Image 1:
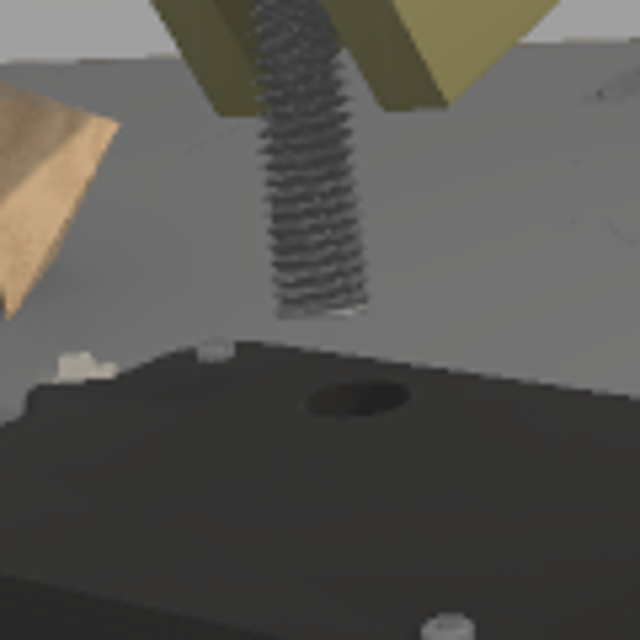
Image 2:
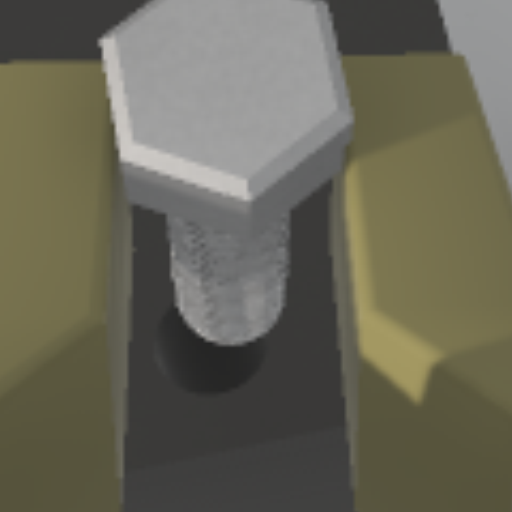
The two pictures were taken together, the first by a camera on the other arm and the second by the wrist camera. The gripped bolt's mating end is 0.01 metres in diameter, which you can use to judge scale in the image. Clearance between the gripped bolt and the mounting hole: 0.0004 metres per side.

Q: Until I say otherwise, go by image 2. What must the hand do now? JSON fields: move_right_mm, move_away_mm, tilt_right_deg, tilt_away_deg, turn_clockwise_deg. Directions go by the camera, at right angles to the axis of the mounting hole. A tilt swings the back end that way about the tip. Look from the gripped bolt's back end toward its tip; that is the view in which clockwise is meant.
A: {"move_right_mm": -3.1, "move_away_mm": 0.3, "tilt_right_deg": -5, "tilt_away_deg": 8, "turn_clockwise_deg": 0}
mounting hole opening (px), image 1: (357, 399)
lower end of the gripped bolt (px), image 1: (323, 313)
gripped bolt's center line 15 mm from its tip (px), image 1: (308, 160)
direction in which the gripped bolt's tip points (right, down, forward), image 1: [0.10, 0.99, 0.09]
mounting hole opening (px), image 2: (211, 340)
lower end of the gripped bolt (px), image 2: (231, 294)
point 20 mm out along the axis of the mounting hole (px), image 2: (176, 244)
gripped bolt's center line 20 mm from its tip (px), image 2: (229, 210)
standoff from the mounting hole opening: 0.0085 m
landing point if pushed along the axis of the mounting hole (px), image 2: (243, 332)
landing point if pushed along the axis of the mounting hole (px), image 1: (332, 395)
